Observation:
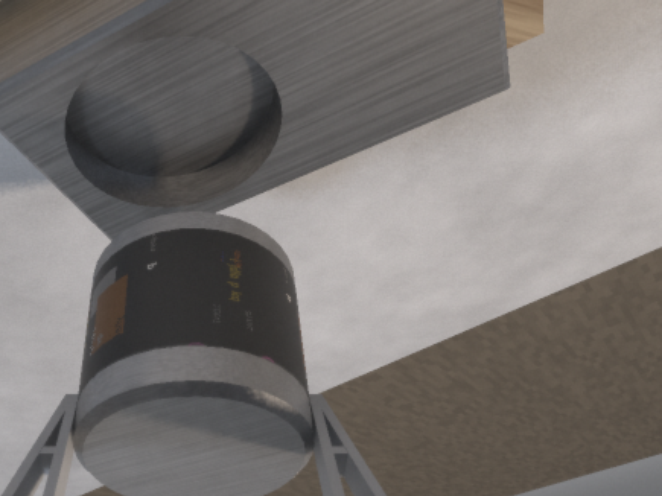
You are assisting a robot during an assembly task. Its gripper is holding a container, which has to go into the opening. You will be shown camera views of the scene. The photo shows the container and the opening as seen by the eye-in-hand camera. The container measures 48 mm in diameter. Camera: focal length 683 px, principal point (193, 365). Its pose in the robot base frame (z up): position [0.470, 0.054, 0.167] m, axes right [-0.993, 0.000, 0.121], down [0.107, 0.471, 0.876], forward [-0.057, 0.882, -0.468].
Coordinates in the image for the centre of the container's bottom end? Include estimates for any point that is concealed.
(193, 284)

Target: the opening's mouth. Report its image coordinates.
(174, 133)

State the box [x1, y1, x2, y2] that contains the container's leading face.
[102, 213, 285, 341]

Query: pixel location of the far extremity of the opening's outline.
(185, 205)

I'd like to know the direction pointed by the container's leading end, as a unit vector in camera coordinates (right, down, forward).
[0.00, -0.80, 0.60]

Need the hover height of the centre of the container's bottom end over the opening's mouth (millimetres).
36.4

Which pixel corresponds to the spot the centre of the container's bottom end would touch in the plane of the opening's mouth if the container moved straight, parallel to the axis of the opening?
(177, 171)

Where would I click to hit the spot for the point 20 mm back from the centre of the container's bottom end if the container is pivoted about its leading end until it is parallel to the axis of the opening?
(204, 356)

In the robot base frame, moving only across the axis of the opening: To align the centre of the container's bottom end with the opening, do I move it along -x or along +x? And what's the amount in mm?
0.4 mm +x

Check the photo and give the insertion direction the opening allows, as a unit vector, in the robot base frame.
[0.00, 0.00, -1.00]

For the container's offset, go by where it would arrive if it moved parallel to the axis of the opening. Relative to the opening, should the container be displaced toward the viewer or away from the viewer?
Toward the viewer

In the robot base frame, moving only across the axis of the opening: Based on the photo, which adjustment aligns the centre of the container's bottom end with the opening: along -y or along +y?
-y

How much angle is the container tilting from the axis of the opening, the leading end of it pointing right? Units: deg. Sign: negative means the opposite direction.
6

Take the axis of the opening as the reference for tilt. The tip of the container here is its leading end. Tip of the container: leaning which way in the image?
Right

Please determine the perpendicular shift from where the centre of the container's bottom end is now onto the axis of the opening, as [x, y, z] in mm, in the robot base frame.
[0.4, -13.3, 0.0]

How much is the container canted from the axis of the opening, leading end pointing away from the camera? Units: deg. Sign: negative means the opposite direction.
10

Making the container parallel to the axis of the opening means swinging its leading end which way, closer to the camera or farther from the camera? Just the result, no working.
closer

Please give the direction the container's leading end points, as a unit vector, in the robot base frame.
[-0.12, 0.16, -0.98]
